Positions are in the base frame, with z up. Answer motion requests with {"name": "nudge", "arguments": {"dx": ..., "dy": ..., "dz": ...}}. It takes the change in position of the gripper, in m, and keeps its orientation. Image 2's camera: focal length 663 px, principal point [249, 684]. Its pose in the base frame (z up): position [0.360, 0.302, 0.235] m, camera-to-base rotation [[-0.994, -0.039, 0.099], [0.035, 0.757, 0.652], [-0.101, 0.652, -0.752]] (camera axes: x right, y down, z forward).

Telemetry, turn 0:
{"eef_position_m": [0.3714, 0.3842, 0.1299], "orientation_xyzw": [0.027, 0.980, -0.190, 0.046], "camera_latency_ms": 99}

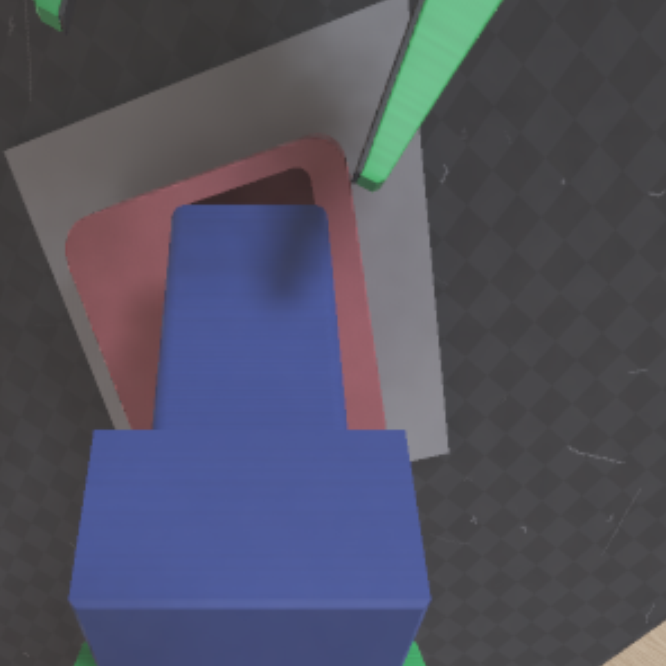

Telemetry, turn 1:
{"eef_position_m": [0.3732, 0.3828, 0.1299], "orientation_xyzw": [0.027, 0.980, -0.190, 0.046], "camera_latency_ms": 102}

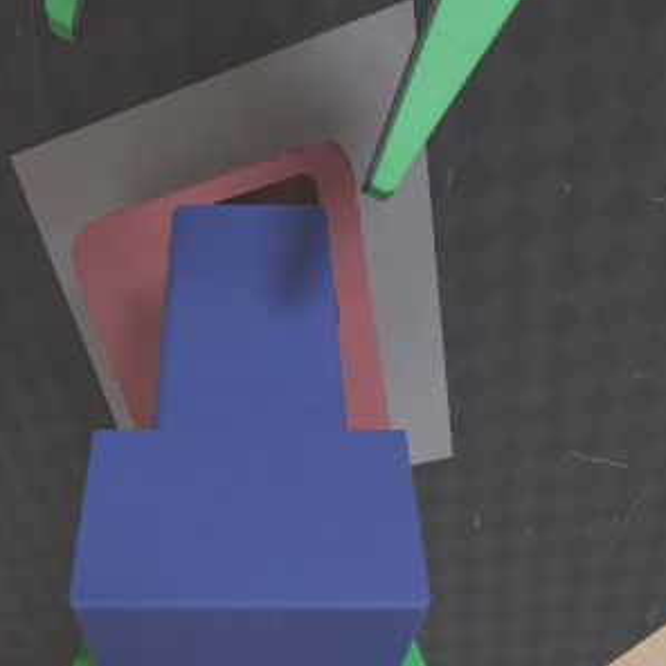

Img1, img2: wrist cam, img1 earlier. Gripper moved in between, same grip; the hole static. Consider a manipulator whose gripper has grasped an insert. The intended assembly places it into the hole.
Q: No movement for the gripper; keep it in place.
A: {"name": "nudge", "arguments": {"dx": 0.0000, "dy": 0.0000, "dz": 0.0000}}
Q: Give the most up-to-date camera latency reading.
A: 102 ms
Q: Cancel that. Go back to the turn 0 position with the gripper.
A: {"name": "nudge", "arguments": {"dx": -0.0018, "dy": 0.0014, "dz": 0.0000}}
